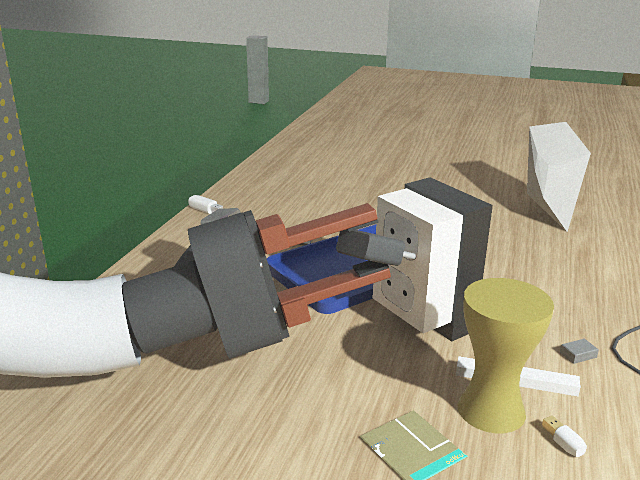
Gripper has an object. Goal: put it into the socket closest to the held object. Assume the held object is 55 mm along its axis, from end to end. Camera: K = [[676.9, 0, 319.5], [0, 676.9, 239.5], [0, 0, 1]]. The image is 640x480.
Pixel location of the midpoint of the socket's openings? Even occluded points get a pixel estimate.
(400, 235)
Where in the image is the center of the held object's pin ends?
(404, 254)
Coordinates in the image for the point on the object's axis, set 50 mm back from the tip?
(357, 243)
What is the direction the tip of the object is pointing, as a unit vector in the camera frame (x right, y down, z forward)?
[0.73, 0.16, 0.67]
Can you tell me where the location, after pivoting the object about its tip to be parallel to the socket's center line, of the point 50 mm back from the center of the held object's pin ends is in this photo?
(349, 272)
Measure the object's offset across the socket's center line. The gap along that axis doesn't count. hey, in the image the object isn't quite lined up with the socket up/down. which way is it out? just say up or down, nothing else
down
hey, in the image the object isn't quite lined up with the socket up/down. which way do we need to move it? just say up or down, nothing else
up
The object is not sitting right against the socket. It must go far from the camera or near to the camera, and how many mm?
Far from the camera, by 3.2 mm.
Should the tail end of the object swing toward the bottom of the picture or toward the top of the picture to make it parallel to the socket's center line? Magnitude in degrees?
Down, 20.0°
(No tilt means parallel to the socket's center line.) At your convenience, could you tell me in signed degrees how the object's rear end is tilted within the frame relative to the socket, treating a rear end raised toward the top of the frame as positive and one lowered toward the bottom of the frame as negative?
+20.0°
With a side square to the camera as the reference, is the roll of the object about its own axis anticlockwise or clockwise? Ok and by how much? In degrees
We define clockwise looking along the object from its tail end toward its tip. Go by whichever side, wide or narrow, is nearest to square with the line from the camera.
Clockwise, 1.1°
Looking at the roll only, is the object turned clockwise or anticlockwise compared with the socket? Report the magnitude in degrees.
Anticlockwise, 12.4°
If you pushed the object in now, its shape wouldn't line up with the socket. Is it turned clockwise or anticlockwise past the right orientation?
It's turned anticlockwise past it.
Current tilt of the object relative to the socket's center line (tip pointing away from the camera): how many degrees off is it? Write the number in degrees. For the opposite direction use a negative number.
15.9
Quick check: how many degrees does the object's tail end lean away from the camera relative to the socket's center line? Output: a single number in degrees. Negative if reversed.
-15.9
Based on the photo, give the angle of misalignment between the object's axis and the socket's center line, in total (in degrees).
25.4°
